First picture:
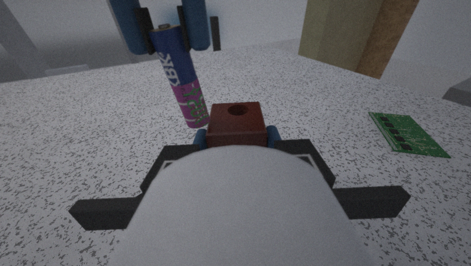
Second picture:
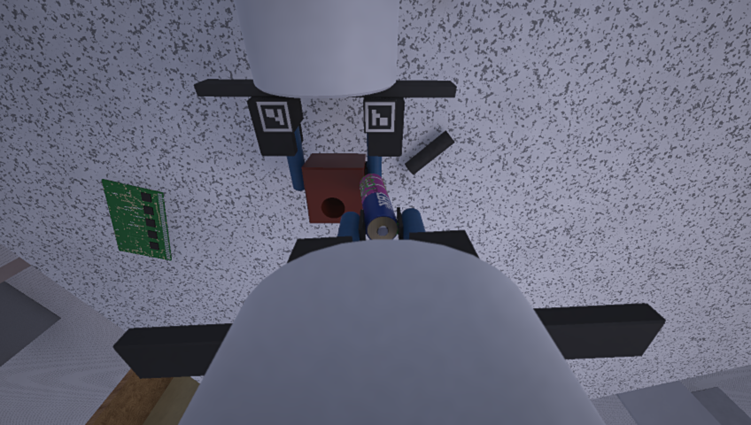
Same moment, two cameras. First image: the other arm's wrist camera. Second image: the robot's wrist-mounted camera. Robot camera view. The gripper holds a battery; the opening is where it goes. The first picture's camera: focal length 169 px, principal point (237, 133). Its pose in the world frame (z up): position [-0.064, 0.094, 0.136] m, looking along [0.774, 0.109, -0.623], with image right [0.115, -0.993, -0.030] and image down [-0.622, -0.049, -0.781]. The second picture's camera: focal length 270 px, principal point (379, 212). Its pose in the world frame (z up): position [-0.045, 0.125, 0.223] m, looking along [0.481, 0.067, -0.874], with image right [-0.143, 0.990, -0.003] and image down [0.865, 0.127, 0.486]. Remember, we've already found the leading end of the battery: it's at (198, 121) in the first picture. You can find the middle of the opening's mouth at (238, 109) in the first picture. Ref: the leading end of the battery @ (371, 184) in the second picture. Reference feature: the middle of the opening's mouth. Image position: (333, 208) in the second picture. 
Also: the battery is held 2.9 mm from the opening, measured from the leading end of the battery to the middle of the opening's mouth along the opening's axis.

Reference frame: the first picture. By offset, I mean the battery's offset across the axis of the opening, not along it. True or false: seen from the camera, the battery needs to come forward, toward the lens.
False

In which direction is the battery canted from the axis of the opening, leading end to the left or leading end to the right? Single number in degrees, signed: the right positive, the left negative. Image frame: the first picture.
+6

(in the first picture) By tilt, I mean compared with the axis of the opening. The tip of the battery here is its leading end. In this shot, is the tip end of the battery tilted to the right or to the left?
It's tilted to the right.
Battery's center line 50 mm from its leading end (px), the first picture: (164, 27)
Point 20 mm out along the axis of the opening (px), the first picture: (236, 82)
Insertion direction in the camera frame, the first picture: [0.04, 0.78, 0.62]
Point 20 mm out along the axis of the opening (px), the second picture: (328, 225)
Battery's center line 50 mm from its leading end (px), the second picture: (382, 230)
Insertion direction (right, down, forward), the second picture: [-0.01, -0.49, 0.87]
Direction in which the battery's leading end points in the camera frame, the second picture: [-0.11, -0.47, 0.87]
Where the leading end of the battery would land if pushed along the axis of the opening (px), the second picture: (371, 182)
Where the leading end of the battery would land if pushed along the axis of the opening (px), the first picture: (199, 125)

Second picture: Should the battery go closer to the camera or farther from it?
Farther

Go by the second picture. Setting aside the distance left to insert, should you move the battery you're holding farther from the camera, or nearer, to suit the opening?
Farther
